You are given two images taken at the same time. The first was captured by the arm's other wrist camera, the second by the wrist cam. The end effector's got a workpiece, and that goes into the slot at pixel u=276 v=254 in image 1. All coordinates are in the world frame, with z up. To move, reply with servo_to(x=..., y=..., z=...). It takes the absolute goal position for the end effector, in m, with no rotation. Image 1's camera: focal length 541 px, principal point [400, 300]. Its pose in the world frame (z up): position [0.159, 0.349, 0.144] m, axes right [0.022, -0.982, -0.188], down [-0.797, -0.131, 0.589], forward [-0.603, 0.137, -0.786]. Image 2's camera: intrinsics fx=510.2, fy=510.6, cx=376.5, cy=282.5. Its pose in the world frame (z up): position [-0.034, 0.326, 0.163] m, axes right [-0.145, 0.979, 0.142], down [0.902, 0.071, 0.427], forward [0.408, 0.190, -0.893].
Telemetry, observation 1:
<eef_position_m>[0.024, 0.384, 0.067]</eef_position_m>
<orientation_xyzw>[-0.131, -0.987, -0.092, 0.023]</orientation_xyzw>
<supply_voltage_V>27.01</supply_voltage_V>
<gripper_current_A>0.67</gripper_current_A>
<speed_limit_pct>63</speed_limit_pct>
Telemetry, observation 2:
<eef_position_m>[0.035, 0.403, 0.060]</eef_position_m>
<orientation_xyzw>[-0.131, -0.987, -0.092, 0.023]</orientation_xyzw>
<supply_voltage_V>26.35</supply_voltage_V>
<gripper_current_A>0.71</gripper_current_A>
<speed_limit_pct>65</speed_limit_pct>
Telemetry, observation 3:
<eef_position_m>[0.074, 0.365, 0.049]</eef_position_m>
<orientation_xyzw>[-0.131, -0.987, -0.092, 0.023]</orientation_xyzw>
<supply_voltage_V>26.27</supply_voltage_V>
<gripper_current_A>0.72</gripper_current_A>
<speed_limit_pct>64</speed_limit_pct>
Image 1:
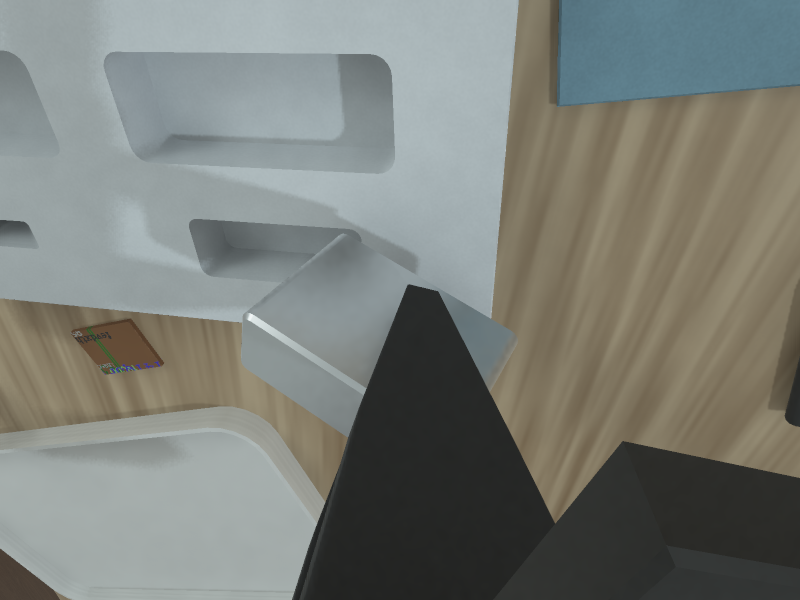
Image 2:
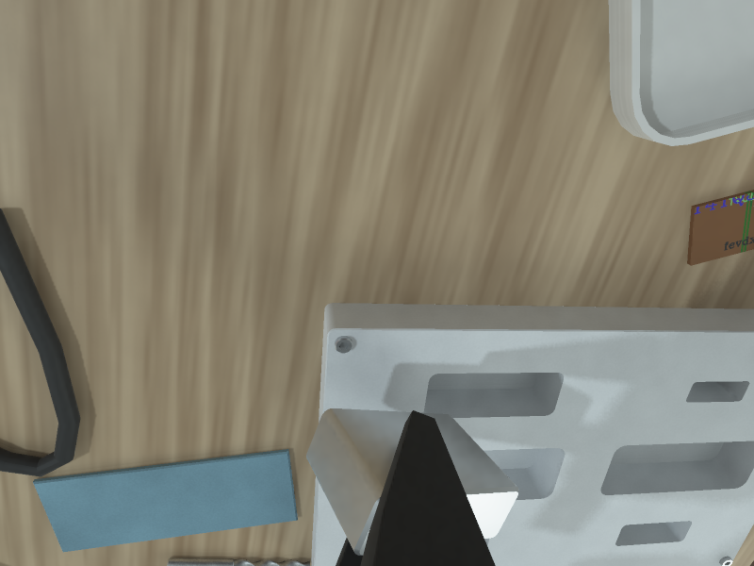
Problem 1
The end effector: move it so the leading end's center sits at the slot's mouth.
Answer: servo_to(x=0.071, y=0.410, z=0.030)

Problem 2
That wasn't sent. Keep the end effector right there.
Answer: servo_to(x=0.074, y=0.365, z=0.049)

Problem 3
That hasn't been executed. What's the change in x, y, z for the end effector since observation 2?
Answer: [0.039, -0.038, -0.011]

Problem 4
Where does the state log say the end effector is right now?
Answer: [0.074, 0.365, 0.049]
